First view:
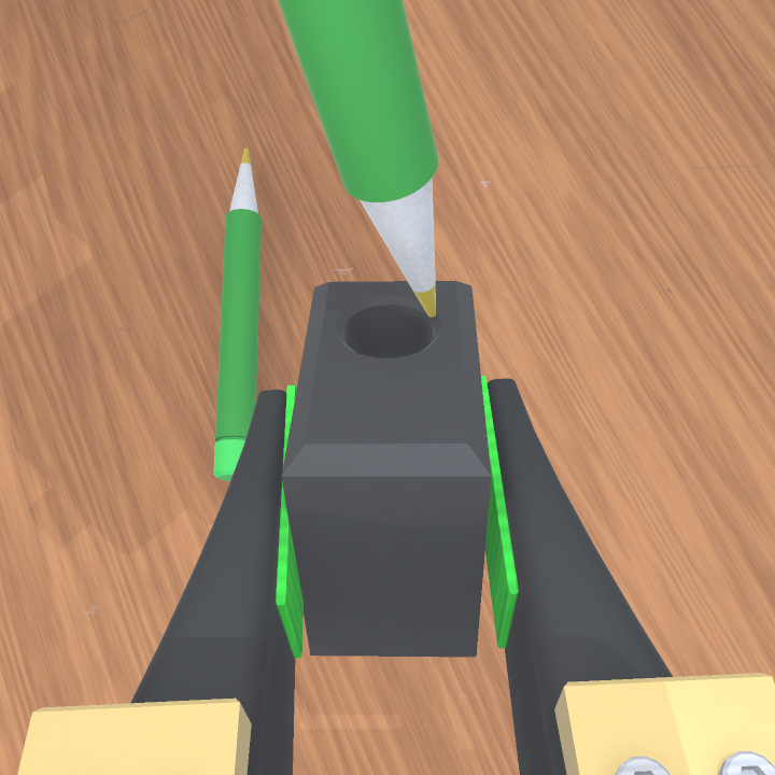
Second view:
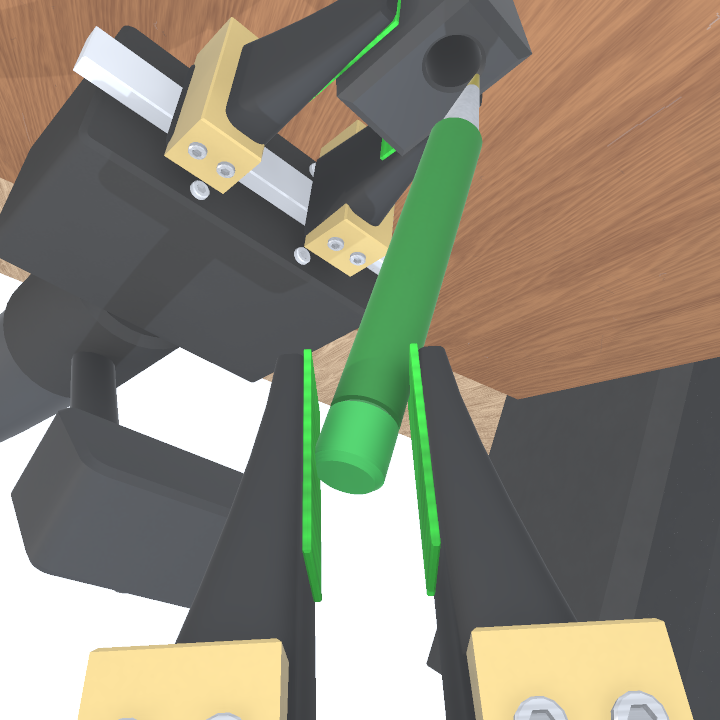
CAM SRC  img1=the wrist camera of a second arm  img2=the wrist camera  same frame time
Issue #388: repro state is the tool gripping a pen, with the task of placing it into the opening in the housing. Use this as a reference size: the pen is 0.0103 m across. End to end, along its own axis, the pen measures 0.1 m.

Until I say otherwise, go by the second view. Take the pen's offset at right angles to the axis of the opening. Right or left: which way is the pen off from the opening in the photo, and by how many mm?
Right, 4.0 mm
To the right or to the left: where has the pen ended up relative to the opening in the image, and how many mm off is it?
To the right, 4.0 mm
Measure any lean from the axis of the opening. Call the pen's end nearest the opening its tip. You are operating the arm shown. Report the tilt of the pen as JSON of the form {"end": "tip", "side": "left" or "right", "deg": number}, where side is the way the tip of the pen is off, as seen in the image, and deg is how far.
{"end": "tip", "side": "right", "deg": 17.3}
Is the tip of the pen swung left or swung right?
It's swung right.
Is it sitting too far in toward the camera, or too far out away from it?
Too far out away from it
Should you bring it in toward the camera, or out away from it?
In toward the camera
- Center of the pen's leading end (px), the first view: [432, 314]
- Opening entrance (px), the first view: [388, 325]
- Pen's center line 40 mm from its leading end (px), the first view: [346, 19]
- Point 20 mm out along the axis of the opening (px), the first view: [383, 176]
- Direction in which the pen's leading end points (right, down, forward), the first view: [0.23, 0.58, 0.78]
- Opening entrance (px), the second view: [453, 63]
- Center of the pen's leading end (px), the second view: [477, 75]
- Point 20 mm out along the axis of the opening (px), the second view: [466, 118]
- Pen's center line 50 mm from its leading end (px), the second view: [426, 231]
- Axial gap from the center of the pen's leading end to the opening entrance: 0.03 cm
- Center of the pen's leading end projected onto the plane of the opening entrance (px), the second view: [476, 75]
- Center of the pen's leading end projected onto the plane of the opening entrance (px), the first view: [431, 316]
